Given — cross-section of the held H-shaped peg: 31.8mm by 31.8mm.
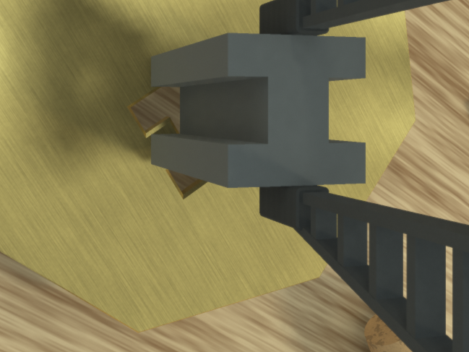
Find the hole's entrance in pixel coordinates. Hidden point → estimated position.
[200, 123]

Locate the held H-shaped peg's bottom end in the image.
[202, 110]

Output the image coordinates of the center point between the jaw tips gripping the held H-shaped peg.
[273, 110]

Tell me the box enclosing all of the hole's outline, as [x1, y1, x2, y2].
[135, 56, 261, 188]

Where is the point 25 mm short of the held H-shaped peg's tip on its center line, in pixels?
[230, 110]

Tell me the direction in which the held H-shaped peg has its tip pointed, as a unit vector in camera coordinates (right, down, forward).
[-0.29, 0.00, 0.96]

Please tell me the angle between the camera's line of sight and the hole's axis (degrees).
23 degrees

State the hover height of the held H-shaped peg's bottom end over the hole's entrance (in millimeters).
3.6 mm

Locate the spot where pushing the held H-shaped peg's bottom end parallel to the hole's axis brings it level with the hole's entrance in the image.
[197, 109]

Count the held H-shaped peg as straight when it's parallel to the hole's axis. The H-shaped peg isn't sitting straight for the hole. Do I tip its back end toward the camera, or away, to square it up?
Away

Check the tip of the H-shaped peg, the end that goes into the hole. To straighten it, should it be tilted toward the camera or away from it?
Toward the camera

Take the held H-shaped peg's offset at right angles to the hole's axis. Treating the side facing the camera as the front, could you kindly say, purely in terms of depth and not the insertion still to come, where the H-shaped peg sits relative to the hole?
In front of it

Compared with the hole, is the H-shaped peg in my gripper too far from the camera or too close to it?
It's too close to the camera.

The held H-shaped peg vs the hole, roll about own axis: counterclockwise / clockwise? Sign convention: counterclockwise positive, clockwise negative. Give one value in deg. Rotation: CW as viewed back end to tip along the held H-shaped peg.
-33

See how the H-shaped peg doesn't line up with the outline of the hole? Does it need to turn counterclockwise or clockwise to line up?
counterclockwise

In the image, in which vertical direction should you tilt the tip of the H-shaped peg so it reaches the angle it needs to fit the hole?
Up
